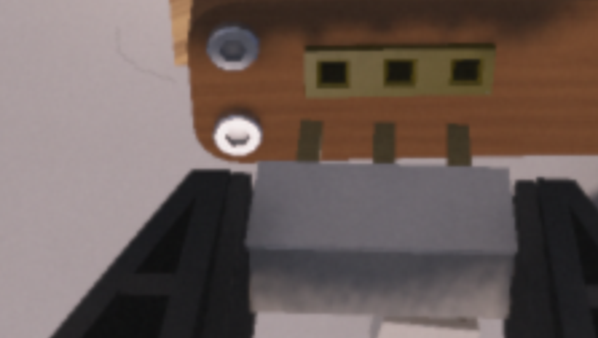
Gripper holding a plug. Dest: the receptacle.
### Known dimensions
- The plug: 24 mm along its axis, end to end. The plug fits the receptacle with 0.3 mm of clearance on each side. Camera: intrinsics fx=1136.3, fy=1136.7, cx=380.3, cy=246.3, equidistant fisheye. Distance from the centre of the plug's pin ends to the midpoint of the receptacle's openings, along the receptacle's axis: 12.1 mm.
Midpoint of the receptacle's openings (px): [400, 73]
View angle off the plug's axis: 37°
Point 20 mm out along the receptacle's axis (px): [418, 178]
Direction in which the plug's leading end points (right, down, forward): [0.02, -0.68, 0.74]
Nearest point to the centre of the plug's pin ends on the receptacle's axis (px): [410, 133]
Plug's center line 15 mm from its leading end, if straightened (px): [397, 220]
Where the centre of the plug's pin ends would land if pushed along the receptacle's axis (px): [376, 70]
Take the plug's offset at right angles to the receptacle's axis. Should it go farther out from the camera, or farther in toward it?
Farther out from the camera, 1 mm.
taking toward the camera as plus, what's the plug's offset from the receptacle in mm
+1 mm
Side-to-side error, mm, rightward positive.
-3 mm
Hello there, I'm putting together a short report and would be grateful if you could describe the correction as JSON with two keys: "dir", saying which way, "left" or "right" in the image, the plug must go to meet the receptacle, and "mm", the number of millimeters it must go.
{"dir": "right", "mm": 3}
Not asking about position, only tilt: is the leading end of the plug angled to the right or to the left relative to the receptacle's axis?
Right
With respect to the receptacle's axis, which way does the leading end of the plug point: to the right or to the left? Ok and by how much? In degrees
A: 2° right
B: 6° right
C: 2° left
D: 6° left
B
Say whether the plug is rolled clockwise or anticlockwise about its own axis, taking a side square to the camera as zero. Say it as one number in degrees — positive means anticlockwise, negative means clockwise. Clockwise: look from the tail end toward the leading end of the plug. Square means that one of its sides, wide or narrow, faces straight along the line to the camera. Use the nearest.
0
